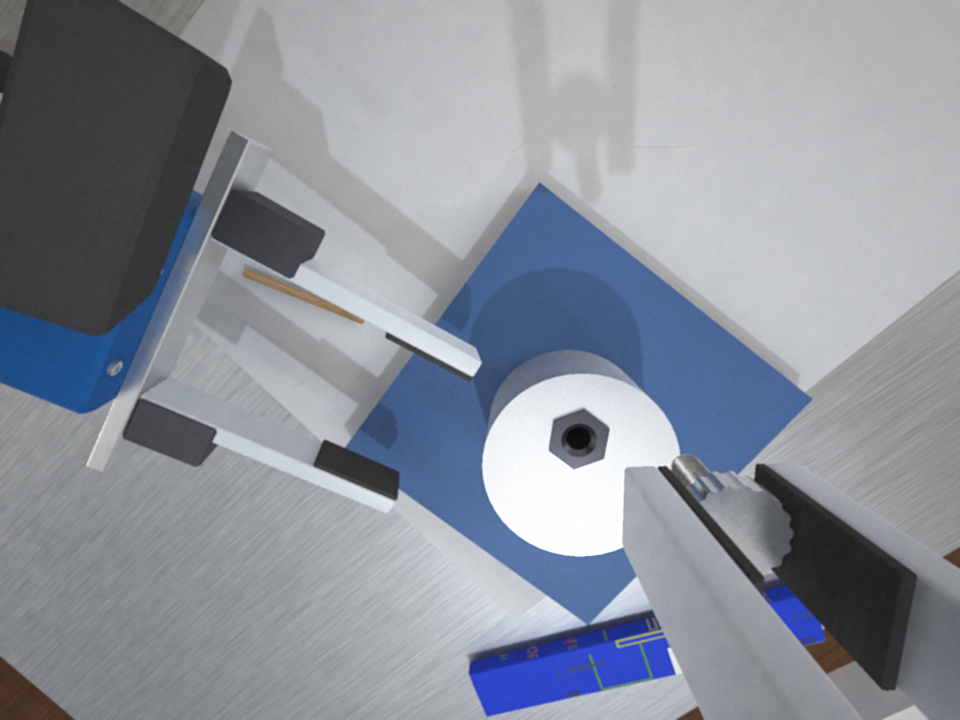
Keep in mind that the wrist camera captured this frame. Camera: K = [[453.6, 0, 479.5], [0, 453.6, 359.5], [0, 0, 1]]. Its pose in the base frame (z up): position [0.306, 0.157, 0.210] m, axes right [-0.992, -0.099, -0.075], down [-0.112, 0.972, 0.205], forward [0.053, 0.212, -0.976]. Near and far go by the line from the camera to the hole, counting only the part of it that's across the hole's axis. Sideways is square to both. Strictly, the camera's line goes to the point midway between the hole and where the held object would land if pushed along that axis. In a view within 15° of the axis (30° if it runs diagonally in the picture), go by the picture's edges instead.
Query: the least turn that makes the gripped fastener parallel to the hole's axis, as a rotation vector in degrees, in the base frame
[-3, -4, 0]
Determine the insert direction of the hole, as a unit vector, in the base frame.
[0.00, 0.00, -1.00]
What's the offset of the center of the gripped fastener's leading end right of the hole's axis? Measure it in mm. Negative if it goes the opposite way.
23
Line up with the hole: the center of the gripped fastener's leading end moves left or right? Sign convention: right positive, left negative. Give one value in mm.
-23
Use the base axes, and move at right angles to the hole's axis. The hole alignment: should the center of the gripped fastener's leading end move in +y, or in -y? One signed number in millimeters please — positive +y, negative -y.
11
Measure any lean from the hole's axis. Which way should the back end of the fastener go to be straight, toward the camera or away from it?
Away from the camera, by 5°.
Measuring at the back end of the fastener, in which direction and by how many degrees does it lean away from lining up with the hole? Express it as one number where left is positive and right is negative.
+2°
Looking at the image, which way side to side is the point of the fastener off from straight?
Right
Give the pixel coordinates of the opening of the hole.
(579, 440)
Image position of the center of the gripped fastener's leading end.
(685, 467)
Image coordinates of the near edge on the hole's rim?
(573, 430)
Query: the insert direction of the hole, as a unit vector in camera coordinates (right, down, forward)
[0.08, -0.21, 0.98]
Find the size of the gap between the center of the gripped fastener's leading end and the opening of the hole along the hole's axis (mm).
40
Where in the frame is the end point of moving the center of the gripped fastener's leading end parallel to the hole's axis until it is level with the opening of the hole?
(642, 416)
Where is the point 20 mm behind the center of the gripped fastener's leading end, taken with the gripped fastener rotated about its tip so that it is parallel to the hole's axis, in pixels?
(720, 508)
